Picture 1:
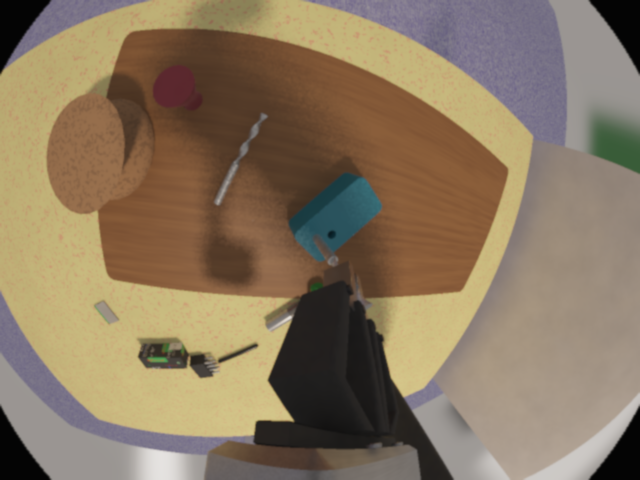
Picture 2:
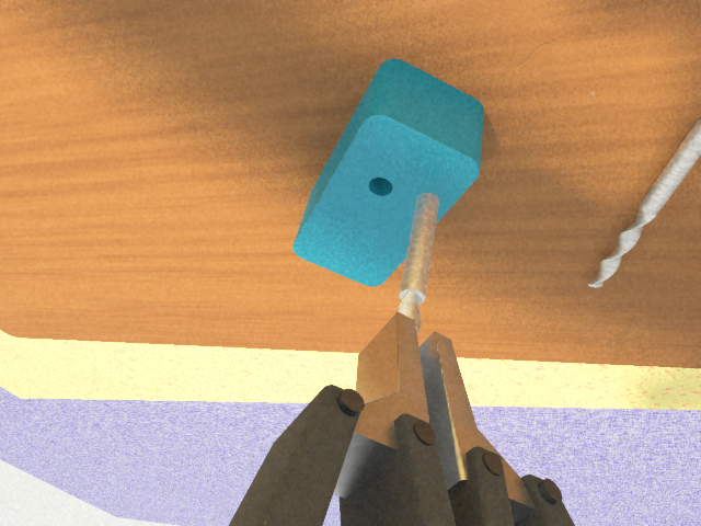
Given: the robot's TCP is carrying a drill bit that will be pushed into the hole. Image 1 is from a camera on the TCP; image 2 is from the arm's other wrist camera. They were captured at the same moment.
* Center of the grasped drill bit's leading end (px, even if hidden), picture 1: [316, 237]
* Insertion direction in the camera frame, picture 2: [0.19, -0.76, 0.62]
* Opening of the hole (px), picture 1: [331, 234]
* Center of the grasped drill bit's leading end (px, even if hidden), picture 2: [428, 199]
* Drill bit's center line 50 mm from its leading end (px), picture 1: [340, 271]
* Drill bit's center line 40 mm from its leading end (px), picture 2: [410, 305]
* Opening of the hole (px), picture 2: [380, 186]
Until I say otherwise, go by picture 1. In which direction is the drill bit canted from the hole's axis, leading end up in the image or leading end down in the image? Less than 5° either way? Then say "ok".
ok
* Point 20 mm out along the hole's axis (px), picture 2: [370, 231]
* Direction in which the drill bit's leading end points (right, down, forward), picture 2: [0.20, -0.76, 0.62]
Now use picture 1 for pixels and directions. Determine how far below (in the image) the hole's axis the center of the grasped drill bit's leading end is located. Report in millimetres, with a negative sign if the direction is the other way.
-3.0
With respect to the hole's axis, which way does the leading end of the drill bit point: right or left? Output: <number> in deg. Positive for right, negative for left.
0
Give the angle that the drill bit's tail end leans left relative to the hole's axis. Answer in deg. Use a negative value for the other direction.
0
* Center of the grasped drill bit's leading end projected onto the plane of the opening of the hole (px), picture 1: [313, 233]
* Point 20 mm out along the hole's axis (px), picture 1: [340, 244]
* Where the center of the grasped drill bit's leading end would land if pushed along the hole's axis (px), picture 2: [430, 181]
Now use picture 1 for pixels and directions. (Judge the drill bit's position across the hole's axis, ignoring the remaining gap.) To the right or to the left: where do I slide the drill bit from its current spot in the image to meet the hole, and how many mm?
To the right, 16.3 mm
